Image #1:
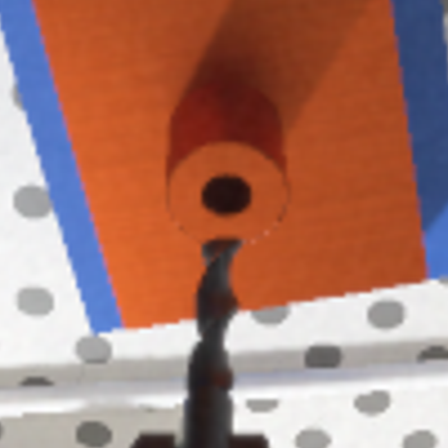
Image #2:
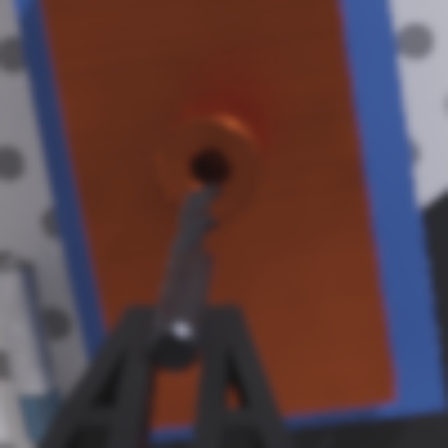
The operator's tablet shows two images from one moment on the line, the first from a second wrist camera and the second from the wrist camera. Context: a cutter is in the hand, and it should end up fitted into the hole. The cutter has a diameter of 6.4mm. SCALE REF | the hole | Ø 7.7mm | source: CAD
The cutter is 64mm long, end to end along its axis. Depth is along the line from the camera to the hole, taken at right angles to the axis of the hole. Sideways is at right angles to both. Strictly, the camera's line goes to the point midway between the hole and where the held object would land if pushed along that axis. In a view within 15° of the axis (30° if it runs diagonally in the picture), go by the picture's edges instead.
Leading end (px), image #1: (222, 245)
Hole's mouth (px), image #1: (227, 196)
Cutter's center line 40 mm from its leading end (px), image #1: (207, 427)
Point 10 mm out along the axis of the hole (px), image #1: (228, 232)
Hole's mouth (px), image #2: (209, 169)
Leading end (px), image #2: (204, 195)
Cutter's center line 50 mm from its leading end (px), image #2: (181, 308)
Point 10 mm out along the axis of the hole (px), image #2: (202, 186)
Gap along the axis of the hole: 14.0 mm
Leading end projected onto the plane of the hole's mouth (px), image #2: (214, 172)
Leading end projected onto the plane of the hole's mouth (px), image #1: (221, 194)
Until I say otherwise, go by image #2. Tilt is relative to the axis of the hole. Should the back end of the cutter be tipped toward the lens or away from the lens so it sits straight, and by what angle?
Away from the lens, 2°
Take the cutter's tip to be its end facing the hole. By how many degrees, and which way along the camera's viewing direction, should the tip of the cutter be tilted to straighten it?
2° toward the camera
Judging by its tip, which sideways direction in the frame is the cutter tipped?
Left
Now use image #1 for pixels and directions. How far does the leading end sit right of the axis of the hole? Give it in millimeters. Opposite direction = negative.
-1.0
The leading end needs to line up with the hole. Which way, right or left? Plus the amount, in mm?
Right, 1.0 mm
